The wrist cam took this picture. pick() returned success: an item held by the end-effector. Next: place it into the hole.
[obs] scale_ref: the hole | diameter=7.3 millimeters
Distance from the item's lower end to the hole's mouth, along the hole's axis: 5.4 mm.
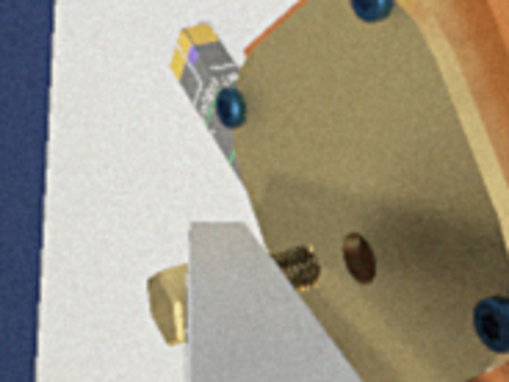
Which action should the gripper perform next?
Tilt the item's back end 3° to the near side, pivoting on its tip. Move the item 1 mm toward the bottom of the picture and 3 mm to the near side. Then guide it straight in.
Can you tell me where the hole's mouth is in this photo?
(359, 258)
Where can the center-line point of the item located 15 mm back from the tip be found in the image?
(210, 295)
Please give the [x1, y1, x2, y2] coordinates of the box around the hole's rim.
[342, 232, 376, 285]
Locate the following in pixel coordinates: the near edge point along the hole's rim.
(374, 254)
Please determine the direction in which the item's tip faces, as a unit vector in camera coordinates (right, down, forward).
[0.91, -0.22, 0.35]
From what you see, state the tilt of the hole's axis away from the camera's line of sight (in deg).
56
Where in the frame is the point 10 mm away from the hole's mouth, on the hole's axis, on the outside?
(296, 277)
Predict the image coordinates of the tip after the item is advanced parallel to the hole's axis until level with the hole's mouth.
(342, 255)
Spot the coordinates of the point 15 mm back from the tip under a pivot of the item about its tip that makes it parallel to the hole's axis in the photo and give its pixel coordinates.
(213, 293)
